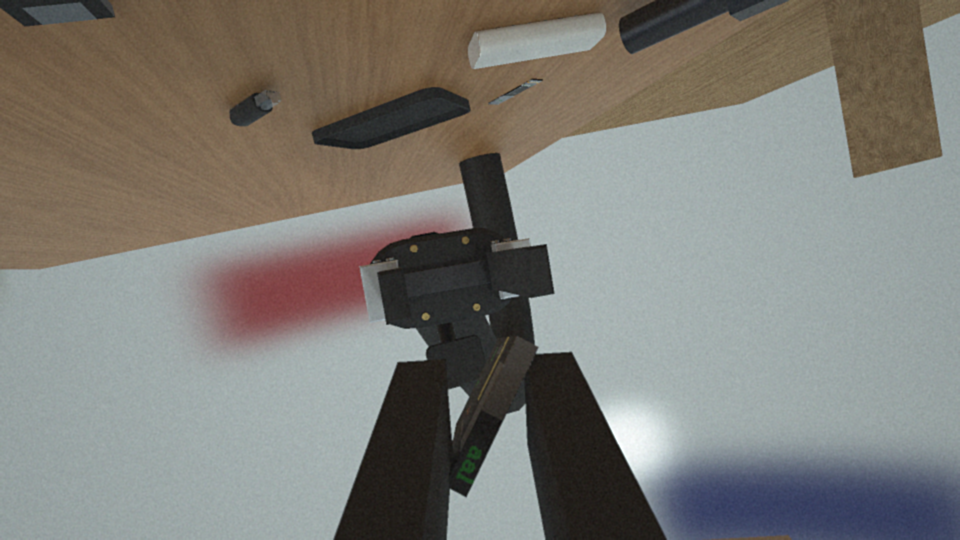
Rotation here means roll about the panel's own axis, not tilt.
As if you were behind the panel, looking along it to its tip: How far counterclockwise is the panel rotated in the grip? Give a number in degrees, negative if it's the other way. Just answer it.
-30.0
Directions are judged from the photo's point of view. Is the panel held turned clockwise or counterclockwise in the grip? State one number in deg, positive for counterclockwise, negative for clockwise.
-30.0
